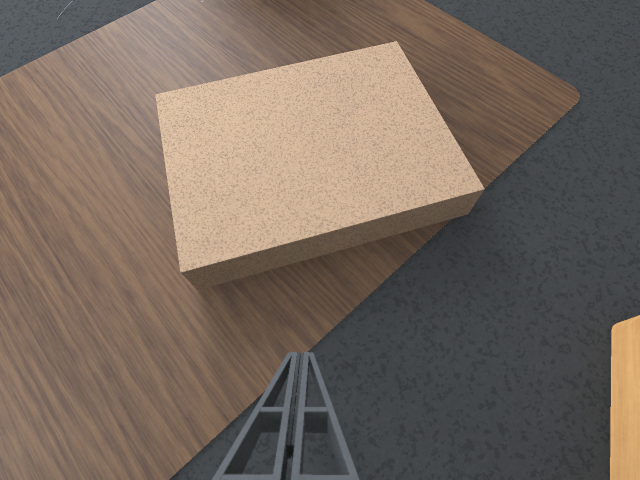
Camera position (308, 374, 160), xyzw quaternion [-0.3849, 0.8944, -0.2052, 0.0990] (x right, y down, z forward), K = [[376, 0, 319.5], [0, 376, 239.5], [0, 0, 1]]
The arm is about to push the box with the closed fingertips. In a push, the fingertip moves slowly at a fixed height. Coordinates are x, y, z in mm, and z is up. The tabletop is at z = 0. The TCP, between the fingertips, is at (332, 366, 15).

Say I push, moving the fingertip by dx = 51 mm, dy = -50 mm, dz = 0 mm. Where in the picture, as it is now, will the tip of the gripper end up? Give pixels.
(307, 196)

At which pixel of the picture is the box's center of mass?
(307, 152)

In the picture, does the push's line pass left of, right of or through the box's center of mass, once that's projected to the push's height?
Through it

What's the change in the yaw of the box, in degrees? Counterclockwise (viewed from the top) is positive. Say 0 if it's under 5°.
0
